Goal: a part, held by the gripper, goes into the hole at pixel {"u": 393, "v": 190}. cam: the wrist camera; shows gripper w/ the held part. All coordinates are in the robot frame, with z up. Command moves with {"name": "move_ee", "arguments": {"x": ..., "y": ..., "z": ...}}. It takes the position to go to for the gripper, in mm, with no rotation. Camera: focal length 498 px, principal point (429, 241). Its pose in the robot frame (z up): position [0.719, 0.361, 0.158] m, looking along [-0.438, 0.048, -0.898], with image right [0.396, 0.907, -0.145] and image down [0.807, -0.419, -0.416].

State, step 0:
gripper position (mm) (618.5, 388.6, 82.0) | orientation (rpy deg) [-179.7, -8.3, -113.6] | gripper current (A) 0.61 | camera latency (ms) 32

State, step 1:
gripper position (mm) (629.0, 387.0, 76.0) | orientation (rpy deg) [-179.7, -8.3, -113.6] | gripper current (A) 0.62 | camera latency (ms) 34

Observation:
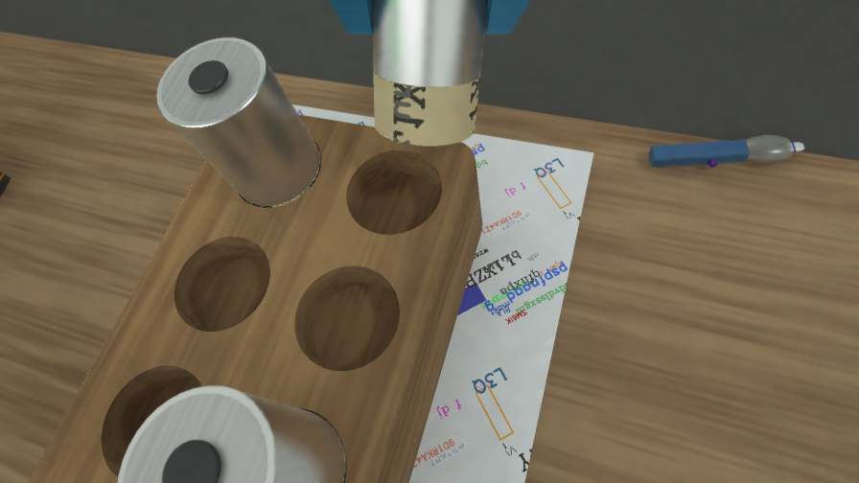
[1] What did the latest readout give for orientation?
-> [-179.7, -8.3, -113.6]

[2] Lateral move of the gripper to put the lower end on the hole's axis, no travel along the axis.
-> {"name": "move_ee", "arguments": {"x": 635.5, "y": 372.9, "z": 76.0}}
